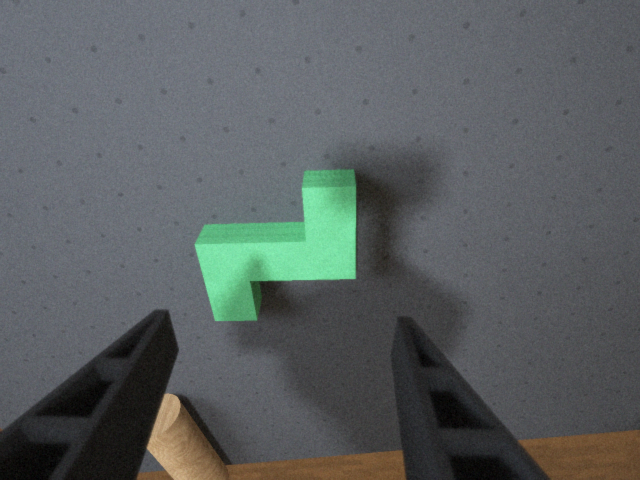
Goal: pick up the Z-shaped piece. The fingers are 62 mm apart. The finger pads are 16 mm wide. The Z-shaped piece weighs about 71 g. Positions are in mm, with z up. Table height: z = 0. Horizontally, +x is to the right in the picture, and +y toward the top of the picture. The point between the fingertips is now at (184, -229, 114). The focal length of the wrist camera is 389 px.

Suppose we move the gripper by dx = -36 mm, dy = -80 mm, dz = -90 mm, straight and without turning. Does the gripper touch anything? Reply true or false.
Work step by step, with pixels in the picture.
Path of the gripper's tip: (283, 333) to (244, 312)
Height above the table: 114 mm to 24 mm
Nothing is in the way.
Answer: false

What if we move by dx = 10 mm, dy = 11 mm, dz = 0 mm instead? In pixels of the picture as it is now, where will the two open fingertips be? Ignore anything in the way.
(203, 301) and (437, 308)

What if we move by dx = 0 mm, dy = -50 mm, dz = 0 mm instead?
(203, 429) and (378, 435)
